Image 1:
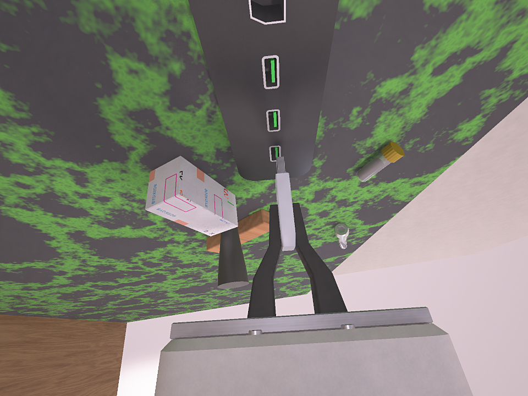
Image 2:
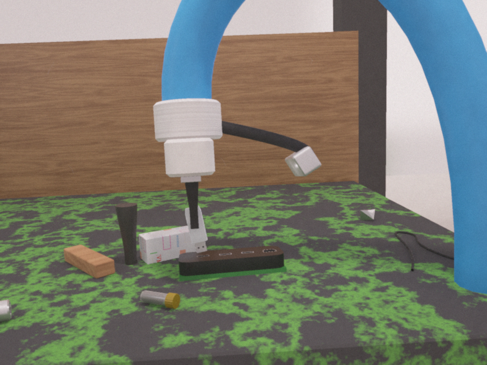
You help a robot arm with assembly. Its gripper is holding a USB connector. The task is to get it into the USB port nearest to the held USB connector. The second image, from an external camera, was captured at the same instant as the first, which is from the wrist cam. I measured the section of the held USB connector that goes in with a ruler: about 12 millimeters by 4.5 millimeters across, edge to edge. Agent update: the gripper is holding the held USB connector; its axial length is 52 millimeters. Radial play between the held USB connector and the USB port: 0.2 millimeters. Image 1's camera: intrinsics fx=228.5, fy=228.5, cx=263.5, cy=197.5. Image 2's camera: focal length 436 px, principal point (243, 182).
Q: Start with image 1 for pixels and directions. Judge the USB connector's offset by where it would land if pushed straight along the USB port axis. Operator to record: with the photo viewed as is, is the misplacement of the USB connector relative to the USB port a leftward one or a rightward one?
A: Rightward
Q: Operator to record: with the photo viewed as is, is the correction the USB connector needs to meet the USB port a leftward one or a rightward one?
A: Leftward
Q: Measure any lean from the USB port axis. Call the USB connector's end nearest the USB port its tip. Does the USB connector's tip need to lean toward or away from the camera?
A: It needs to lean away from the camera.
